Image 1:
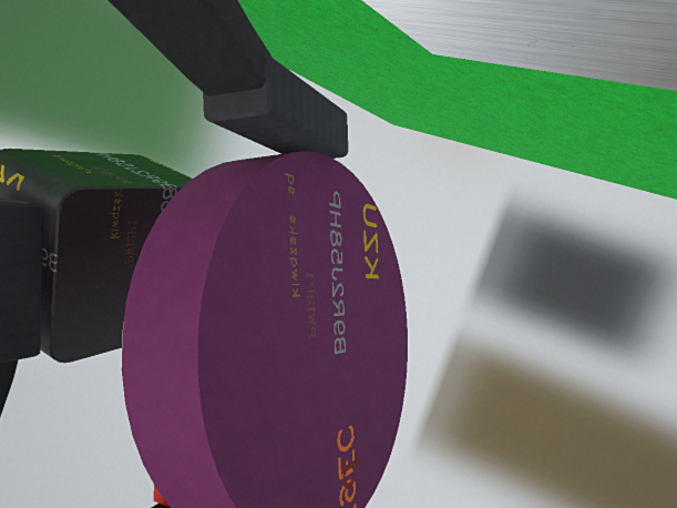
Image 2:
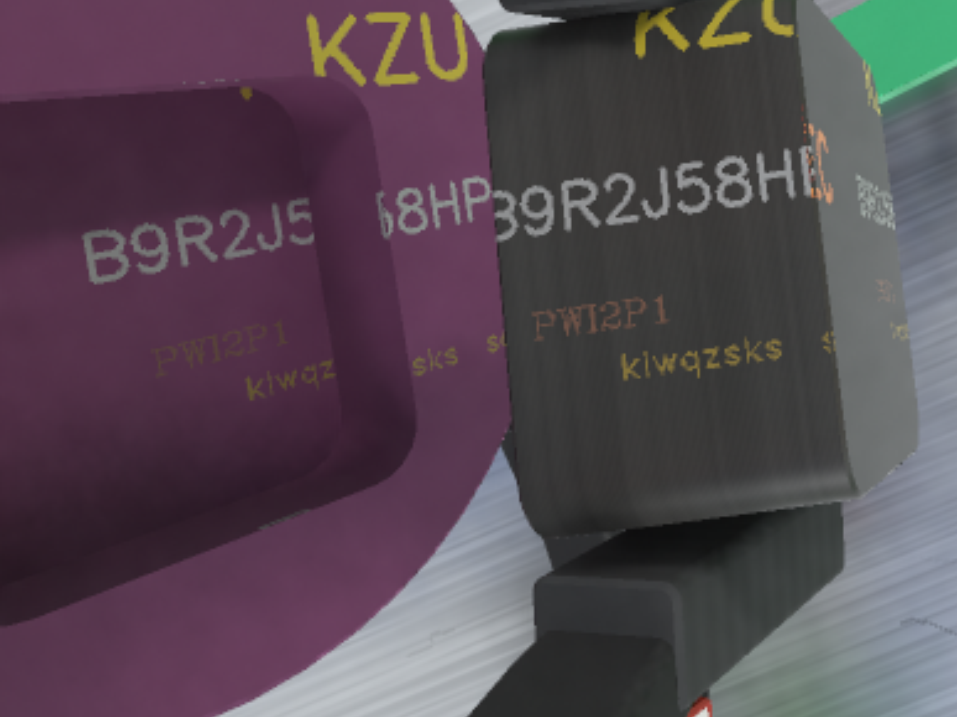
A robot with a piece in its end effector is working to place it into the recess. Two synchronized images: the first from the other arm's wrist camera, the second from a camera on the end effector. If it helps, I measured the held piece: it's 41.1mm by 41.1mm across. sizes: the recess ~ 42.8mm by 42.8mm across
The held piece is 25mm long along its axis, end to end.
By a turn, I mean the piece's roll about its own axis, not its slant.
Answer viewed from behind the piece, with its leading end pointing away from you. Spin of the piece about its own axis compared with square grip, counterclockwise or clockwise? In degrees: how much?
clockwise, 8.0°
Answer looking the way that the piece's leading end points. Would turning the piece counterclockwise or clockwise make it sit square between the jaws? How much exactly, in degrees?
counterclockwise, 8.0°
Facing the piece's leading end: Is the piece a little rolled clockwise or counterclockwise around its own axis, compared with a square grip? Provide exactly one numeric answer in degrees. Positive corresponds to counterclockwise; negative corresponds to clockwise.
8.0
